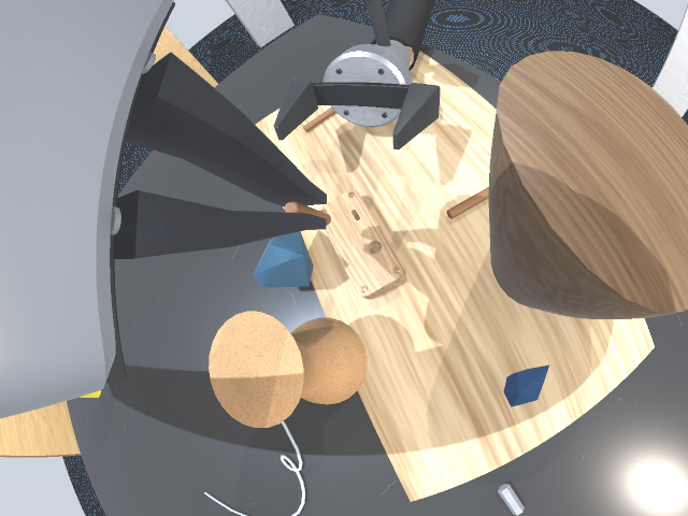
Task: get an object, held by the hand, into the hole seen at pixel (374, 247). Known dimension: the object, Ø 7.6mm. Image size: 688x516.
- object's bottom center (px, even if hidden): [325, 219]
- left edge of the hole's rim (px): [367, 247]
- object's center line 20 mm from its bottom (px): [311, 215]
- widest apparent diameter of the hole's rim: 14 px
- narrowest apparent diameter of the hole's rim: 13 px
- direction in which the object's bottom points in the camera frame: [0.33, 0.00, 0.94]
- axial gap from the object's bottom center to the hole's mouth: 37 mm
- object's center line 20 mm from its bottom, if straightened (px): [312, 205]
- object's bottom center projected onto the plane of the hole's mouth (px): [344, 240]
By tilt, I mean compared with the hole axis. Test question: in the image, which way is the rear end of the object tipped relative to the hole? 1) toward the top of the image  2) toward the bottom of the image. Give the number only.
2
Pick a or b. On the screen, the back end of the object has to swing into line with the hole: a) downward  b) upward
b
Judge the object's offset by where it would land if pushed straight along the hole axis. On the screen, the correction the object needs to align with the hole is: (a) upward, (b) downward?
(b) downward
